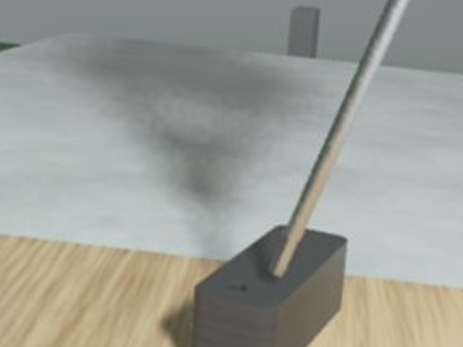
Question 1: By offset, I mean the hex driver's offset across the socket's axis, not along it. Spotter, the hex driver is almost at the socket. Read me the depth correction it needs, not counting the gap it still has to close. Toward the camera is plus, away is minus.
+3.0 mm
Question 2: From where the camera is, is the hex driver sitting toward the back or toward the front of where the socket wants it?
back
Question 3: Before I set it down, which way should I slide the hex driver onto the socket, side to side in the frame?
Left
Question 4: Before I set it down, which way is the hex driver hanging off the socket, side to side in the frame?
Right
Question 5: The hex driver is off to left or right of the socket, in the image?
Right
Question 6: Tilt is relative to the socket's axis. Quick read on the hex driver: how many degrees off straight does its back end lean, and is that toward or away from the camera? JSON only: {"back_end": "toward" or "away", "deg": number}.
{"back_end": "toward", "deg": 6}
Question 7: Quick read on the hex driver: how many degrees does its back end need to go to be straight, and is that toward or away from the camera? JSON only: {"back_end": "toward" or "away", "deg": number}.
{"back_end": "away", "deg": 6}
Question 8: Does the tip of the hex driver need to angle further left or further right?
Further right
